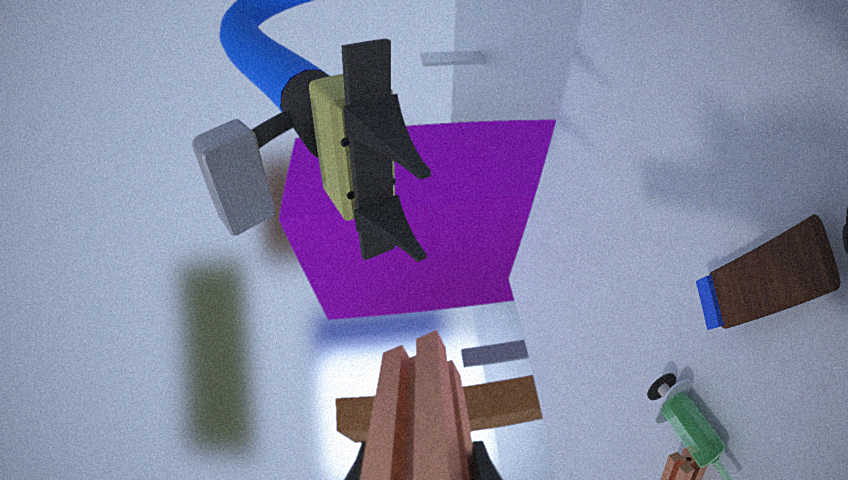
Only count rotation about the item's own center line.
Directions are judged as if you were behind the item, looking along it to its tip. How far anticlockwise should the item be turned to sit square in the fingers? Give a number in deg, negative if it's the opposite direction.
-25.6
